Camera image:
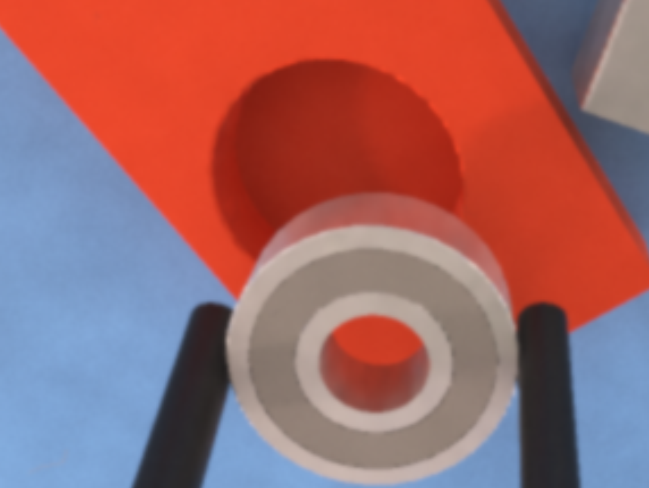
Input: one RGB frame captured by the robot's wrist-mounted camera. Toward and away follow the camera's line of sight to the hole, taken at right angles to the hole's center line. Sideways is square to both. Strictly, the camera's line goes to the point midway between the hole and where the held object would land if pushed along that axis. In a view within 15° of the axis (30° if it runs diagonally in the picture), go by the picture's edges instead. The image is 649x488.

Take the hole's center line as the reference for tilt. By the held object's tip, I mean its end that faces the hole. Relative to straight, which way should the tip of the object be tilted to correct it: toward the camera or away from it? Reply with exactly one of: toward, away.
toward

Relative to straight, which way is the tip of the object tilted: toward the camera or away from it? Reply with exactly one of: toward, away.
away

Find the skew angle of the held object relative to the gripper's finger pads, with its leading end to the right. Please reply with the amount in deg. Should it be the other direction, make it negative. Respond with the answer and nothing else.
-4

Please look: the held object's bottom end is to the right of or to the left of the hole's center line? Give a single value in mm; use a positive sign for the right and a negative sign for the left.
15

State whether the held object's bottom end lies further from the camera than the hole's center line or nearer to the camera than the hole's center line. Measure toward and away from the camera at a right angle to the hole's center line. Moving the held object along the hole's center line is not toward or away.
Further

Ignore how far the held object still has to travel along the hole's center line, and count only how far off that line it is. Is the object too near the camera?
No

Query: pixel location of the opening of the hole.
[337, 187]

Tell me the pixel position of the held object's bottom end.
[380, 320]

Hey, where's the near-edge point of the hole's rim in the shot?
[375, 68]

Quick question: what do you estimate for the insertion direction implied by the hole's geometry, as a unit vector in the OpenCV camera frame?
[0.01, -0.49, 0.87]

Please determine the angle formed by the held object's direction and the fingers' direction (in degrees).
20°

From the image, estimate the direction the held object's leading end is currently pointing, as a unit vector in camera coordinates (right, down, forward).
[-0.06, -0.43, 0.90]

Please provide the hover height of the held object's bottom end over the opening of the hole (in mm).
19 mm

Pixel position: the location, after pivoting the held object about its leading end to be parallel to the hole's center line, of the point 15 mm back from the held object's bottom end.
[369, 364]

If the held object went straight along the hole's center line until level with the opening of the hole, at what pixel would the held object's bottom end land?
[392, 273]

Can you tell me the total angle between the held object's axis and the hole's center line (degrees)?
5°
